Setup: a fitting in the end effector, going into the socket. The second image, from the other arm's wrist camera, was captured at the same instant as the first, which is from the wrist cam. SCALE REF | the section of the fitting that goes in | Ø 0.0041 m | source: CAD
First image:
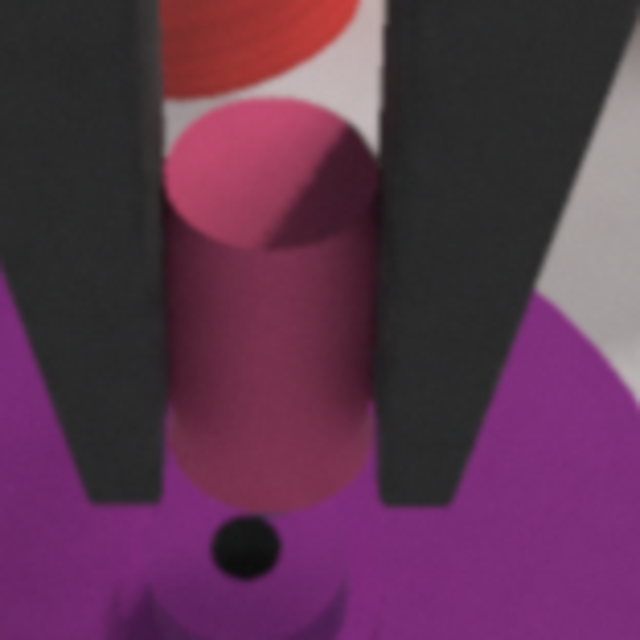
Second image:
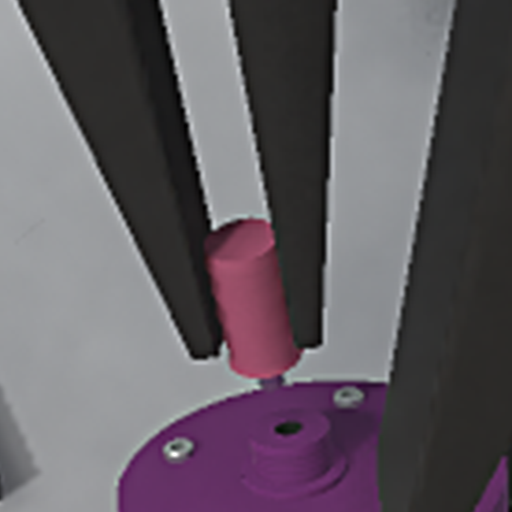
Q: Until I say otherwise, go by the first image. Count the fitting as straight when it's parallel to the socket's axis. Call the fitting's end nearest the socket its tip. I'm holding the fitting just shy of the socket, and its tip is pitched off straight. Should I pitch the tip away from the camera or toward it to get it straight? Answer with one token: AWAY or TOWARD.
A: AWAY

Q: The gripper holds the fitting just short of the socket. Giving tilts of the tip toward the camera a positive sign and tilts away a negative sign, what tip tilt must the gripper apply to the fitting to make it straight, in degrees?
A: -12°

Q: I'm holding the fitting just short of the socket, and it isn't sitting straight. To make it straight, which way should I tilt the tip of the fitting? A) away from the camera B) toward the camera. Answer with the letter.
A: A

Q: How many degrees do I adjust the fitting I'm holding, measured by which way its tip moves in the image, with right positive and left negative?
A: 4°

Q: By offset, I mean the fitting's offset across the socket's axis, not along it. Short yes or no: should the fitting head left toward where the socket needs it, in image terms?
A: Yes

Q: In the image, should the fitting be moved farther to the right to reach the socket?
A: No

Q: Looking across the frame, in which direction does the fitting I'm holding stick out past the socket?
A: To the right.
